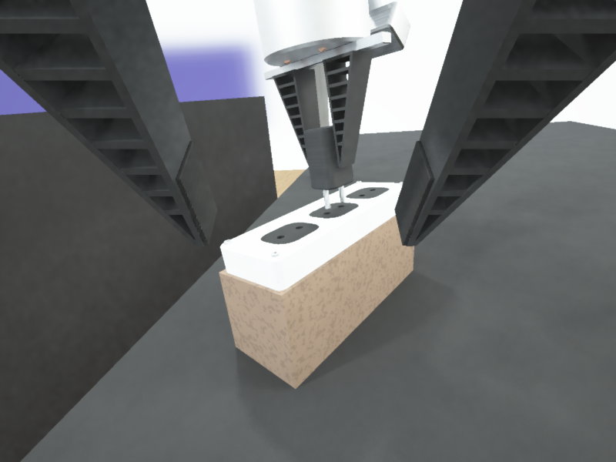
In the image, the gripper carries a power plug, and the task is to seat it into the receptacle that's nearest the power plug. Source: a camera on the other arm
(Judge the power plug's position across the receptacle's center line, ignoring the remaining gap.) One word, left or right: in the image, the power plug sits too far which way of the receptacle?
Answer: right
